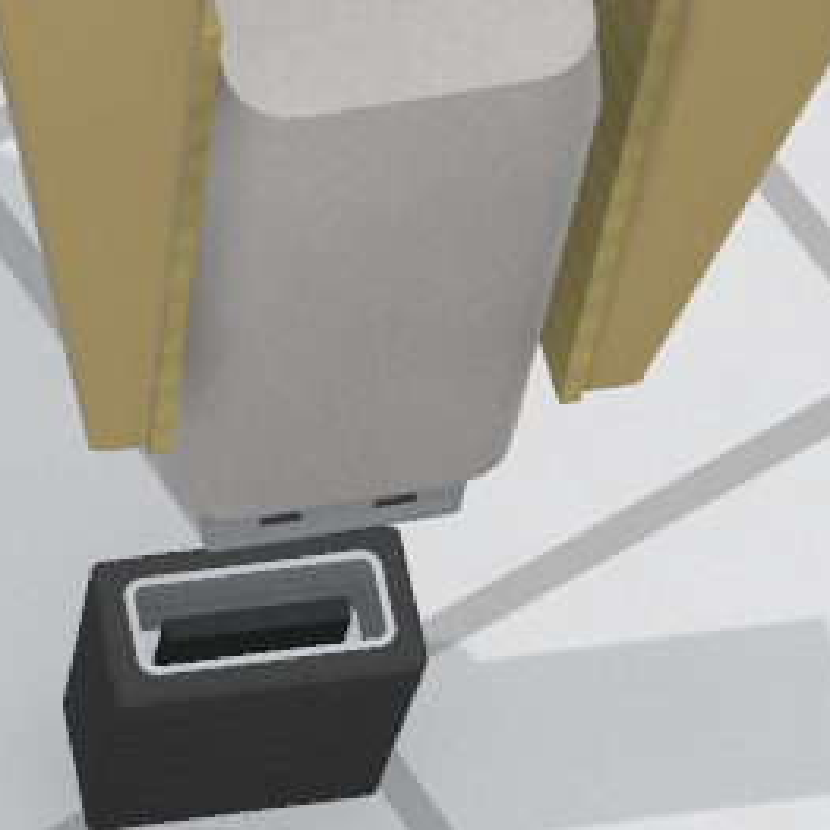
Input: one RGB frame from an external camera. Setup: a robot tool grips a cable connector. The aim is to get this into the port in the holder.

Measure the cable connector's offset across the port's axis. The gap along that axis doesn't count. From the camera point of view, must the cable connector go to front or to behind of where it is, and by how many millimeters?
To behind, 3.5 mm
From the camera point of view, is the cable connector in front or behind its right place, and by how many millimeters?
In front, 3.5 mm
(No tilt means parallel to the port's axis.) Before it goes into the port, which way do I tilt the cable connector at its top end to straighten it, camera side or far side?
Far side
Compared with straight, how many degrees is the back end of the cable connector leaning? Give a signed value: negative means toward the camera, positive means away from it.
-2°
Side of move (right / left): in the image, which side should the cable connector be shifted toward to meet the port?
Left
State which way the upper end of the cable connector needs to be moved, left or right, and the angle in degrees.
Right, 4 degrees
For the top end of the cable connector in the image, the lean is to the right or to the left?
left
